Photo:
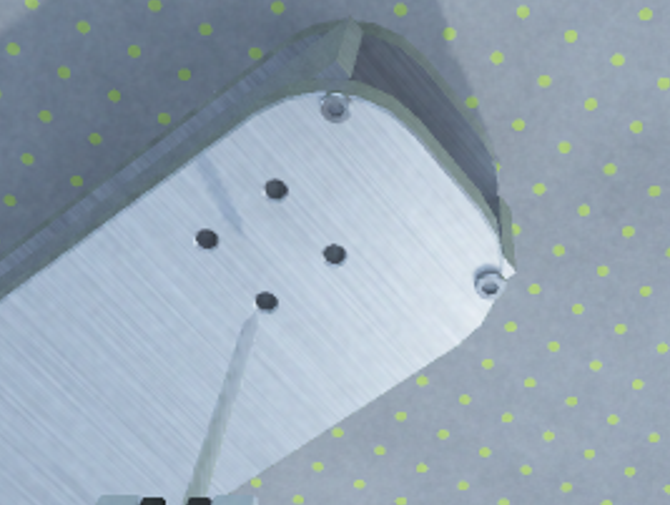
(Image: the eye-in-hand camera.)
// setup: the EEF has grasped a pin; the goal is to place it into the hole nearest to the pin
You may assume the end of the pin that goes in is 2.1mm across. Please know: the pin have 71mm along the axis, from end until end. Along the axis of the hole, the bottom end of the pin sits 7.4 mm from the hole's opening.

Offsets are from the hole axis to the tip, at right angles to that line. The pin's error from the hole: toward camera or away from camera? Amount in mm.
Toward camera, 3.2 mm.
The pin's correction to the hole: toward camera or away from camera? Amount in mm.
Away from camera, 3.2 mm.
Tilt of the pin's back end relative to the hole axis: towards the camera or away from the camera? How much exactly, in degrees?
Towards, 0.2°
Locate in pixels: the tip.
(255, 312)
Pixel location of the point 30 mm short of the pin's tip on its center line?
(203, 472)
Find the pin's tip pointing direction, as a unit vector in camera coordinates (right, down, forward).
[0.00, -0.35, 0.94]
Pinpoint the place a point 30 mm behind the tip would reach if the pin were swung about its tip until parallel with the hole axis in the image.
(204, 473)
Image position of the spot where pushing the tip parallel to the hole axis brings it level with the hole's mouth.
(265, 281)
